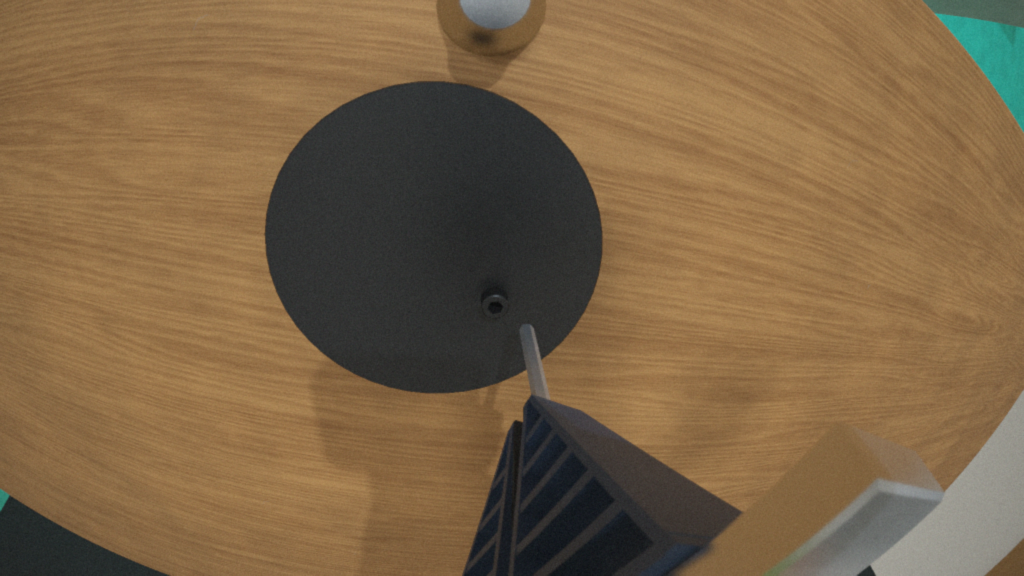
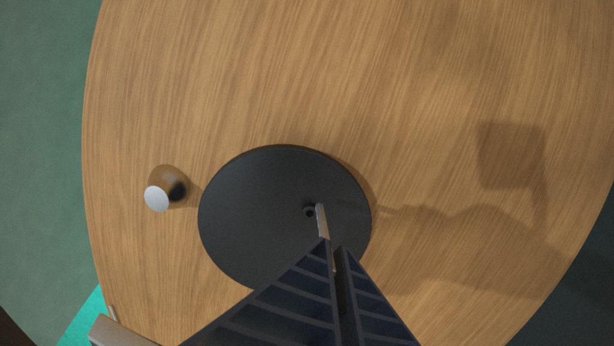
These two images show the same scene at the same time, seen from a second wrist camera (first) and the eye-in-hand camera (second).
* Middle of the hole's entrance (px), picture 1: (495,307)
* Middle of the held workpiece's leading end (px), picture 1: (526,328)
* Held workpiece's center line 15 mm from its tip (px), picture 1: (533,362)
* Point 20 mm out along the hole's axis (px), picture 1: (500,349)
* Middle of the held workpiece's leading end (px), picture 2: (319,206)
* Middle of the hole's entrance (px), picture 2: (309,213)
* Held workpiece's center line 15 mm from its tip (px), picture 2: (321,222)
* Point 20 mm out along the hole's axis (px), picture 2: (311,235)
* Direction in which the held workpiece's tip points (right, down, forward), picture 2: [-0.04, -0.36, 0.93]
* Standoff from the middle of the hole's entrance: 7 mm
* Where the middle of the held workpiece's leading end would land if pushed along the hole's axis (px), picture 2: (318,199)
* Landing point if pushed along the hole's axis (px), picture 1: (523,315)

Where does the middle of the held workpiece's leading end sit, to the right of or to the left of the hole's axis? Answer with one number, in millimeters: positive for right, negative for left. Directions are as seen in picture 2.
5

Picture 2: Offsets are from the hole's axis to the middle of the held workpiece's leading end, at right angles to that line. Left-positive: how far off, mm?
-5 mm

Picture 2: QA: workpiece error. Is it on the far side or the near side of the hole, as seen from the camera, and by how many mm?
Near side, 7 mm

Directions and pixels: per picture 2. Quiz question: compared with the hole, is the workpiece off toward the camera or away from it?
Toward it

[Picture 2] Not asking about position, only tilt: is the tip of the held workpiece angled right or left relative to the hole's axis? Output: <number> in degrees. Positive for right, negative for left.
0

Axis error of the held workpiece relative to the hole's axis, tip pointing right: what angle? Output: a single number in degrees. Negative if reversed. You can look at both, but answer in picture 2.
0
